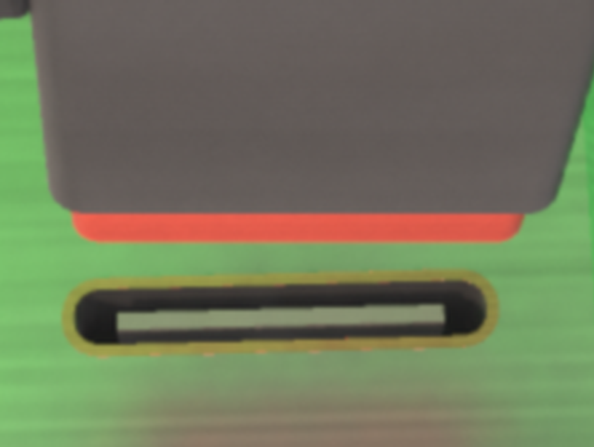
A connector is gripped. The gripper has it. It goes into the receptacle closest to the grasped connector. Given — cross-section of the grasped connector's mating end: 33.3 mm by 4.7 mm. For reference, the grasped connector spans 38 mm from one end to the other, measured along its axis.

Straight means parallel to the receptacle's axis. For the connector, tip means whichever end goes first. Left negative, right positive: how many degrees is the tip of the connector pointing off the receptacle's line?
-3°
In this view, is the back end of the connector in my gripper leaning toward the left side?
No
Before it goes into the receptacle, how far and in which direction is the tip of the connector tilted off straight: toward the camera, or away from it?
2° toward the camera
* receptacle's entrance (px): (280, 312)
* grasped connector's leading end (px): (298, 215)
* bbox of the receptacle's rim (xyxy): [76, 280, 485, 345]
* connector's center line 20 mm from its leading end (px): (314, 50)
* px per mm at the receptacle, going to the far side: 11.3
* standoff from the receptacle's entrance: 17 mm
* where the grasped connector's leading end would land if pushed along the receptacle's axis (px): (297, 319)
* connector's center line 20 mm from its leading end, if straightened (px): (298, 61)
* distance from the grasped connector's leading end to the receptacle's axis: 2 mm
